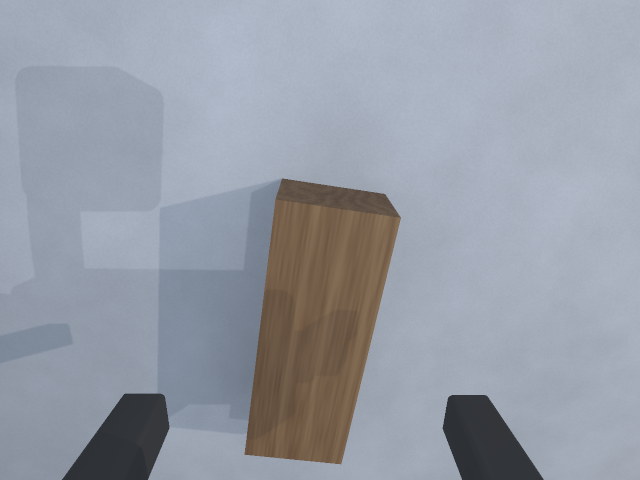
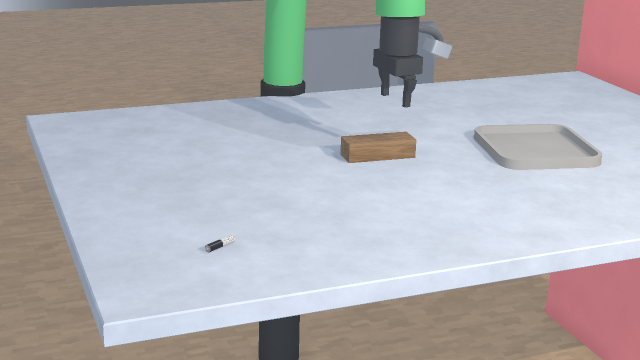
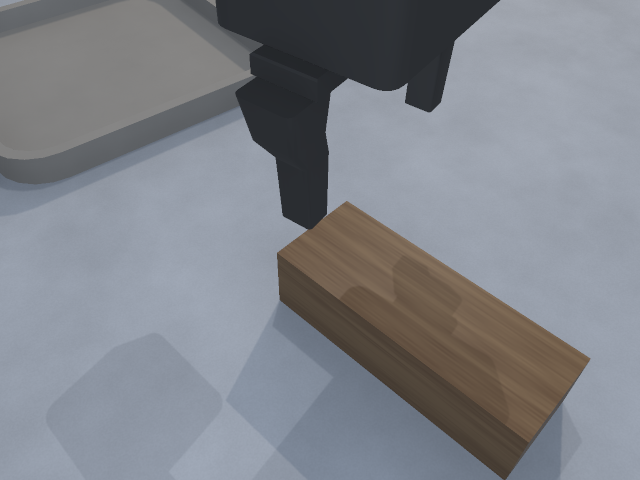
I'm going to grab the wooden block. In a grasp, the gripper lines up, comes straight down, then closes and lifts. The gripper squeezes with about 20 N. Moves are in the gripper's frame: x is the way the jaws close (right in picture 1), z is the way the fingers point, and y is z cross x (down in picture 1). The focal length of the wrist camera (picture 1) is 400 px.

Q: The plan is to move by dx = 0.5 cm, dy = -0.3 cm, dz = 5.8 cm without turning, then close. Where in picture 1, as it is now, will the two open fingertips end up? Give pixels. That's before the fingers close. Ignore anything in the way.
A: (236, 278) and (410, 280)

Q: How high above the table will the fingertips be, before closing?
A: 3.4 cm

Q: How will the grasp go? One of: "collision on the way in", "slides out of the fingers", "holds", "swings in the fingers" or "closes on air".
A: closes on air
